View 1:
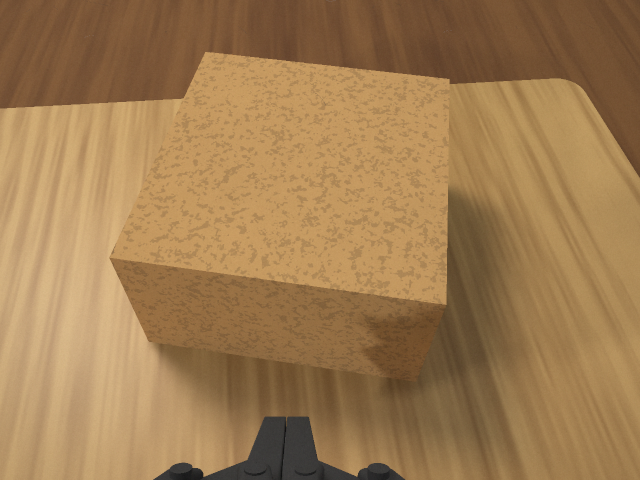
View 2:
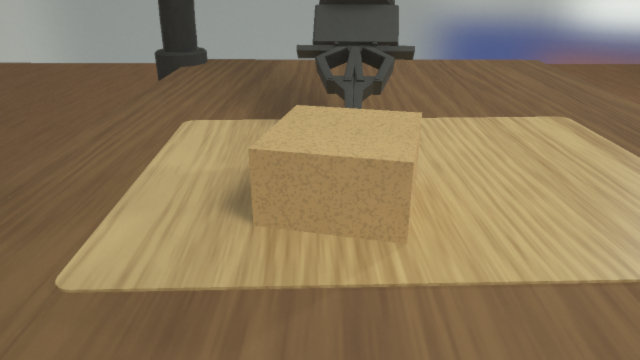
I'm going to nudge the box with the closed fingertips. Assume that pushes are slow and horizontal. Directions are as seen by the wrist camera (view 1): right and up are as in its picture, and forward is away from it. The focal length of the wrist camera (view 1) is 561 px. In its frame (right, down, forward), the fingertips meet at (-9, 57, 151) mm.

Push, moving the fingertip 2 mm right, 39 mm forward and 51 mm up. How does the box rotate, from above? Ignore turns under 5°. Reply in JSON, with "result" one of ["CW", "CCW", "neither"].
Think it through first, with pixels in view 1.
The push goes from (286, 453) to (298, 260).
In view 1, it goes mostly up.
The center of mass is at (303, 206). Projected to the push's height, it's at (303, 199).
The push's line passes through the center of mass.
Pushing up, through the center of mass, slides it with almost no turn.
Answer: {"result": "neither"}

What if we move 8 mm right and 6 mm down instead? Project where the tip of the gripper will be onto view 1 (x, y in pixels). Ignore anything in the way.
(316, 476)
